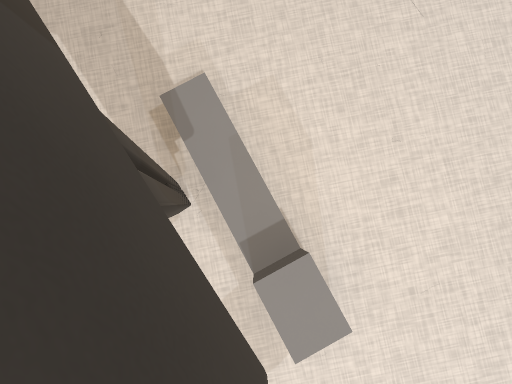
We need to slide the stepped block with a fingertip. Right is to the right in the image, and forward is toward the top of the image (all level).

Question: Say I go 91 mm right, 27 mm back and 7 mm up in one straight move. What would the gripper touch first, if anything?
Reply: The stepped block
